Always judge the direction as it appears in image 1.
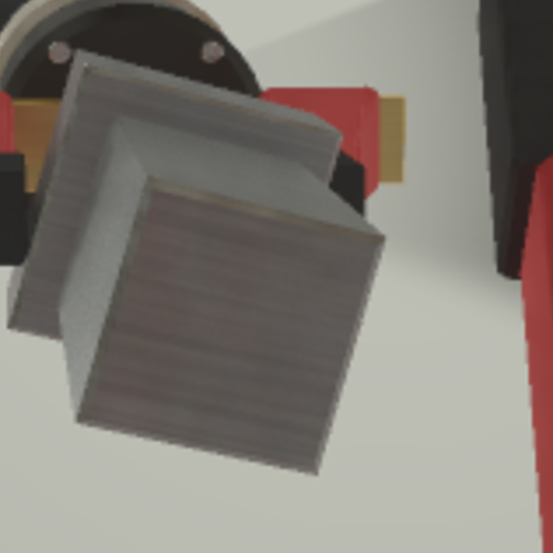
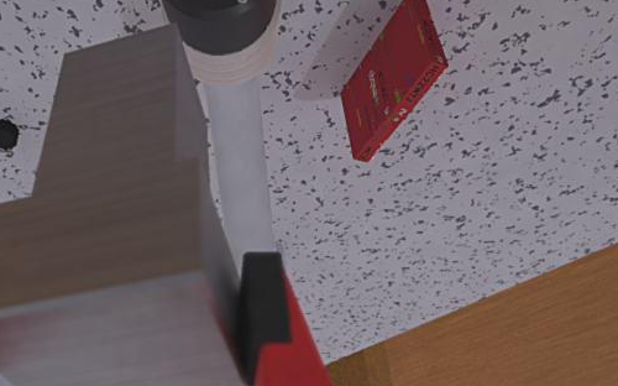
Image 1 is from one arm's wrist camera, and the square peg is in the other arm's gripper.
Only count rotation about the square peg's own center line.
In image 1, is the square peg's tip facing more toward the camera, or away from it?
toward
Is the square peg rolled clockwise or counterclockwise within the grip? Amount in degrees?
16 deg clockwise
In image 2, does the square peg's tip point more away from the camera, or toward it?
away
